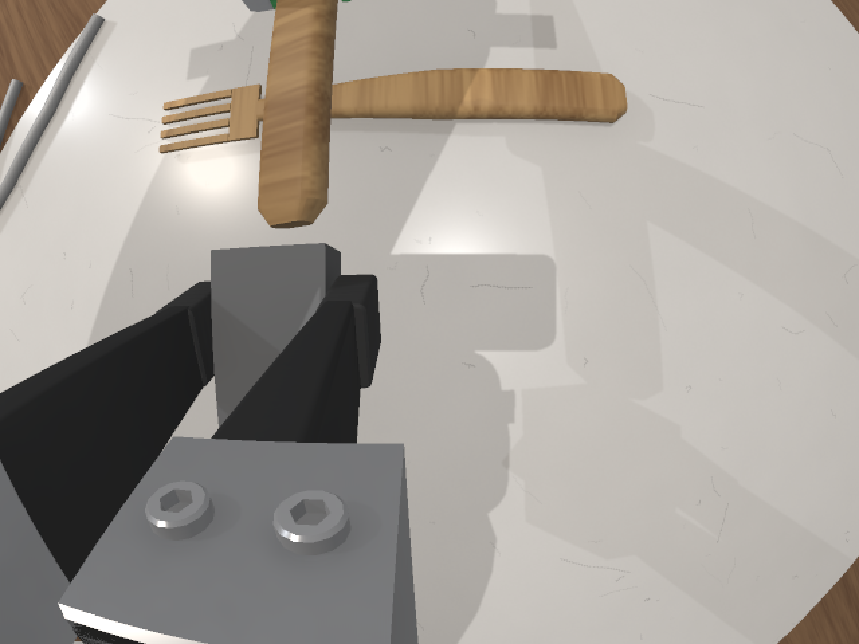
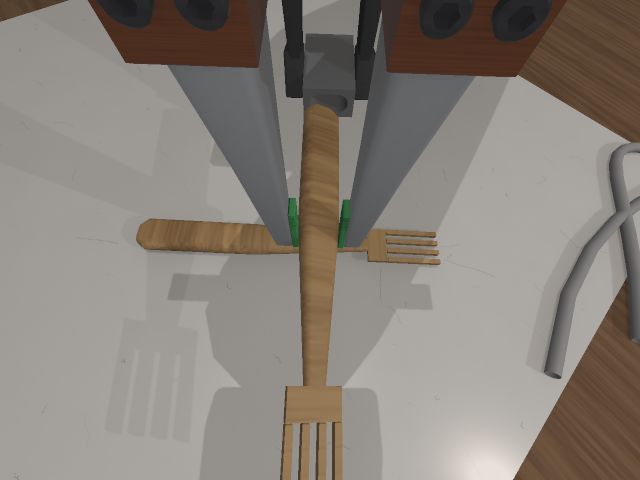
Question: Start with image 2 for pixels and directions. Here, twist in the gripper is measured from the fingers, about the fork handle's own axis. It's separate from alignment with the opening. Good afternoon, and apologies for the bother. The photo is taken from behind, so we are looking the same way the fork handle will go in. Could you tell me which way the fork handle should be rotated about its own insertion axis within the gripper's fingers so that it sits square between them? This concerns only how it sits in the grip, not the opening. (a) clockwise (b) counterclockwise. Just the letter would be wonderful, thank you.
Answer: b
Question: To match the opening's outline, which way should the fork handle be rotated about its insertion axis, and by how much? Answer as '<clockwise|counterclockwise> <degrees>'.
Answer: counterclockwise 23.1
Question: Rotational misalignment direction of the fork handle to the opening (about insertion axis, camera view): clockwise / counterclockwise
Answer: clockwise
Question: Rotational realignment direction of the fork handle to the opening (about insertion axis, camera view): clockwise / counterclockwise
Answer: counterclockwise
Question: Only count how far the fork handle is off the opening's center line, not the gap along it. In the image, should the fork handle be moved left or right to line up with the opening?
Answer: Right
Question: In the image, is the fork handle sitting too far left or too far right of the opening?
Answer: Left
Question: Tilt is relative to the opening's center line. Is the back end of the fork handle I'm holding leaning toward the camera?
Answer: No.
